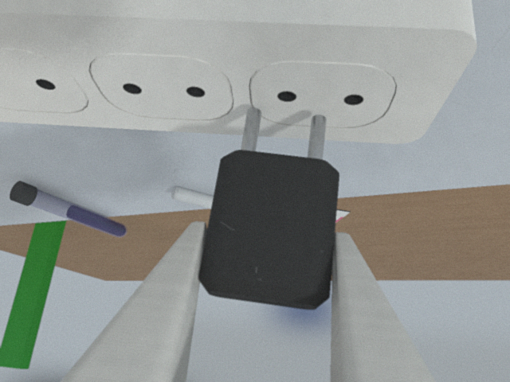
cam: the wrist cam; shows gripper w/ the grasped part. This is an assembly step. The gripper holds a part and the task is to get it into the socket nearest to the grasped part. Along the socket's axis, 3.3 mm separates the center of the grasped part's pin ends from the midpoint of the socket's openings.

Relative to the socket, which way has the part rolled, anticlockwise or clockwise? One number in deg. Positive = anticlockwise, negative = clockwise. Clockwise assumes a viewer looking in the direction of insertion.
-1
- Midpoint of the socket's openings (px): (320, 98)
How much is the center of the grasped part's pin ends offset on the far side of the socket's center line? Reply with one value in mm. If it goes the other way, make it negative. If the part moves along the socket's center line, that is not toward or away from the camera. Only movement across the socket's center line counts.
+4
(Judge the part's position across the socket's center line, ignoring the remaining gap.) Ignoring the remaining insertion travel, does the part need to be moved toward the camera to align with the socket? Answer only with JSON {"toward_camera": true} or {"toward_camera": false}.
{"toward_camera": true}
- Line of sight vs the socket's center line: 56 degrees
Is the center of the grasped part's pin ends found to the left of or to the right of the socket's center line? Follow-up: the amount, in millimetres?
9 mm left
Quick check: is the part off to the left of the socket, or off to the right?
It's off to the left.
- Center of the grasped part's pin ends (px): (286, 113)
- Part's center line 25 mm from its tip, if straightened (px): (281, 192)
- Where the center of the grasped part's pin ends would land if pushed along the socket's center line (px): (287, 104)
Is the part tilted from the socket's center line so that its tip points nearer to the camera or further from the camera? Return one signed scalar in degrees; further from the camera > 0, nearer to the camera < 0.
0
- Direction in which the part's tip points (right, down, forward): [0.14, -0.92, 0.36]
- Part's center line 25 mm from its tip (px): (276, 192)
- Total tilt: 3 degrees
